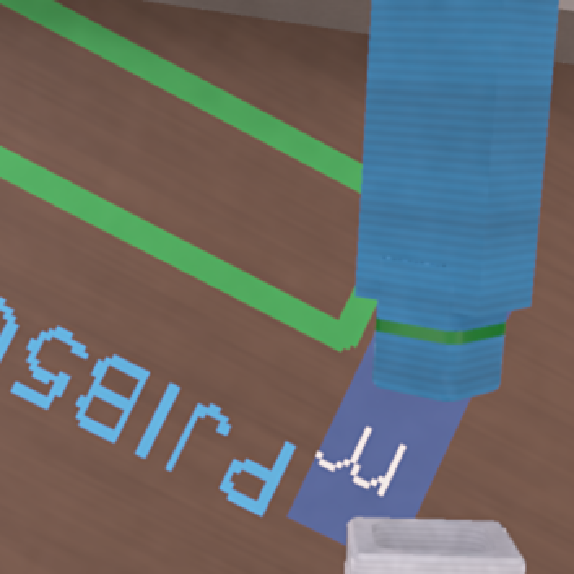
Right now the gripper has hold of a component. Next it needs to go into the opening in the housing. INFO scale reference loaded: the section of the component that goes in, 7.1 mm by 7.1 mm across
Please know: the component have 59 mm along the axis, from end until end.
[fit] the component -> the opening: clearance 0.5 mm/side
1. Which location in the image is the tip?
(436,386)
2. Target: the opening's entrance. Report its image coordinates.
(432,536)
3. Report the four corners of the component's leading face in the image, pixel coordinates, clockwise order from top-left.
(365,385), (423,371), (506,388), (449,404)
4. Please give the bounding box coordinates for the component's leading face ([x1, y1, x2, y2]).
[365, 371, 506, 404]
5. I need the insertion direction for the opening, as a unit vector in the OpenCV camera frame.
[-0.02, 0.98, 0.19]
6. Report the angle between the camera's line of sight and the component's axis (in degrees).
77
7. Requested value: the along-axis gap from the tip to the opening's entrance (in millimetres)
9.8
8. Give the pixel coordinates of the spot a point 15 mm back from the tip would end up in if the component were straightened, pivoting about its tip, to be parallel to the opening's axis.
(446,169)
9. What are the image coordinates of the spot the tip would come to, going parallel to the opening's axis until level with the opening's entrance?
(429,522)
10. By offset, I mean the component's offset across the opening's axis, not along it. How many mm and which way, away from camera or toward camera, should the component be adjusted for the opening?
4.4 mm toward the camera.
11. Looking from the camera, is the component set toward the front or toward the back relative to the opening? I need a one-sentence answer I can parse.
It is set toward the back.
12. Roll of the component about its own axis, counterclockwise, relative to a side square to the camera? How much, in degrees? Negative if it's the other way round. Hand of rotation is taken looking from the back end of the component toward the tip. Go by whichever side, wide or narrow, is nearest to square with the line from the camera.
-34
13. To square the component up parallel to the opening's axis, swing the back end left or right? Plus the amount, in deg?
1° left
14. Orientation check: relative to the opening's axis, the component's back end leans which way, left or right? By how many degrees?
1° right
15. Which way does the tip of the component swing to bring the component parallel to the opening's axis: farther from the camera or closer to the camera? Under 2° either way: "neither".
closer
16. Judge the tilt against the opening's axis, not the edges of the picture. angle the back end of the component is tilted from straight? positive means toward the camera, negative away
+5°
